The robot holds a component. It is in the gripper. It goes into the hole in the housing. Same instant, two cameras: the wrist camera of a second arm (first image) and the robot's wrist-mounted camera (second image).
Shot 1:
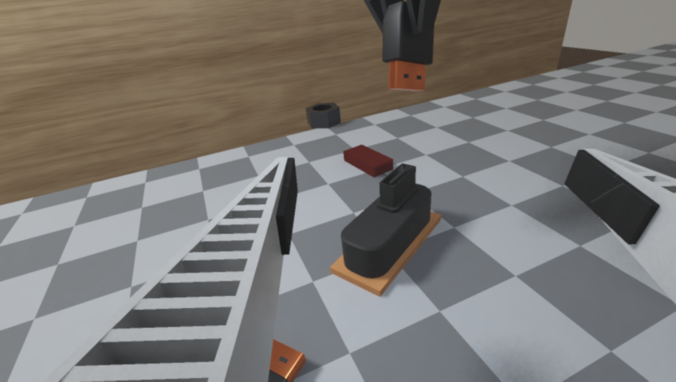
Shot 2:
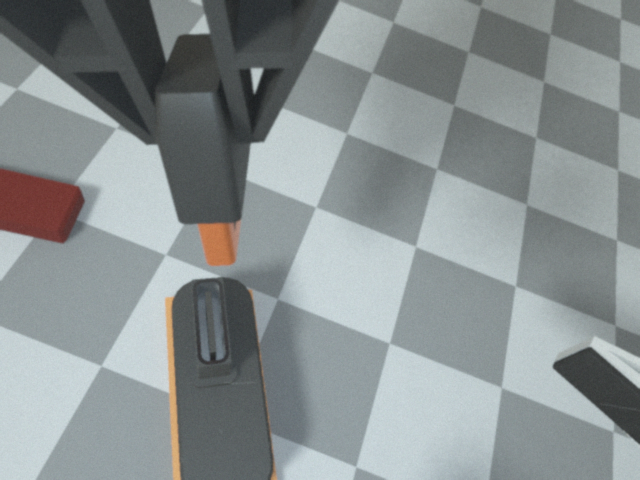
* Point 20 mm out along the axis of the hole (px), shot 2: (211, 290)
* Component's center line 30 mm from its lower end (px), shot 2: (200, 87)
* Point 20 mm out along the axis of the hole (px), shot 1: (398, 138)
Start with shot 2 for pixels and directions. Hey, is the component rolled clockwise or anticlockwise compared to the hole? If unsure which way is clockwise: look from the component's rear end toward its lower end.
Clockwise
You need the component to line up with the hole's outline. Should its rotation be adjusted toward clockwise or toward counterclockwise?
It should be adjusted toward counterclockwise.
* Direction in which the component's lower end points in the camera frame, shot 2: [0.01, 0.72, 0.70]
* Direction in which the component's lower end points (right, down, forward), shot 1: [0.01, 0.98, 0.20]
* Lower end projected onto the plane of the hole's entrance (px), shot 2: (221, 307)
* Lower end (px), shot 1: (407, 89)
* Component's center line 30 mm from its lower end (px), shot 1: (409, 19)
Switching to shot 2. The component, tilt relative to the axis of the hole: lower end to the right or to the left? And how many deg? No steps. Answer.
Right, 10.1 degrees
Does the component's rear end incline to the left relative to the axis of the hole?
Yes
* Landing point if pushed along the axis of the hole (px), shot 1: (406, 172)
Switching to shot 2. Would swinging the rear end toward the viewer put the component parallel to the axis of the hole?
Yes
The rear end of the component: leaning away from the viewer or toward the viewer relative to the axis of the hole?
Away
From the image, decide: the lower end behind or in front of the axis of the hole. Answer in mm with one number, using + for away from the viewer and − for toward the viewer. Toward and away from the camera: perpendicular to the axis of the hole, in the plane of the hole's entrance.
3.7
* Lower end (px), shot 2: (226, 226)
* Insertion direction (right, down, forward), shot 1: [0.10, 0.85, 0.51]
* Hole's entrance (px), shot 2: (210, 319)
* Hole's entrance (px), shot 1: (398, 174)
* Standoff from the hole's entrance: 43.3 mm
